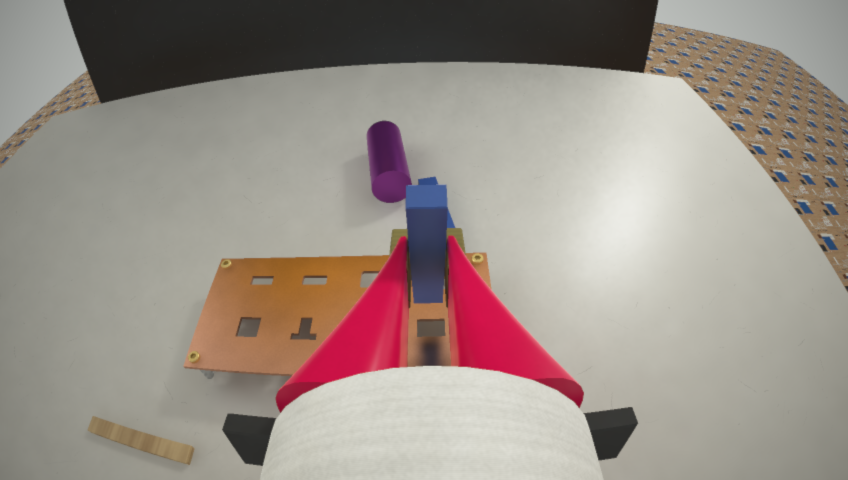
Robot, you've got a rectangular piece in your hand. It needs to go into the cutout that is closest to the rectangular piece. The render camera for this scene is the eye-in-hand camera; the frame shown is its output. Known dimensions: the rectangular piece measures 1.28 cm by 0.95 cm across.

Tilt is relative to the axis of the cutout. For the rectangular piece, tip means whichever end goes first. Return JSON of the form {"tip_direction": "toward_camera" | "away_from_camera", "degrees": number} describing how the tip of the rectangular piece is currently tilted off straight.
{"tip_direction": "away_from_camera", "degrees": 12}

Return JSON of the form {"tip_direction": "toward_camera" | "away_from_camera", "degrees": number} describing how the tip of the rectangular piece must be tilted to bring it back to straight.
{"tip_direction": "toward_camera", "degrees": 12}

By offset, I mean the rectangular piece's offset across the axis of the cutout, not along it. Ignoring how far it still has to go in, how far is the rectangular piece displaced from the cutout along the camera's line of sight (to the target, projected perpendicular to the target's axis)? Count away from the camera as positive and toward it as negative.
+4.4 mm

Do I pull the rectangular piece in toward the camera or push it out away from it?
Pull it in toward the camera, 4.4 mm.
